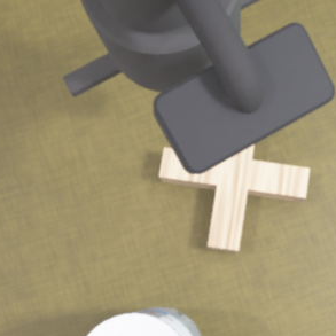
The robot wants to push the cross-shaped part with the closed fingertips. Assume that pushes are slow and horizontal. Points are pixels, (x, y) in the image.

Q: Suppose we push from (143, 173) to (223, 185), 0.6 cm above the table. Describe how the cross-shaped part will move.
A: It slides, and turns counterclockwise by about 5° (seen from above).
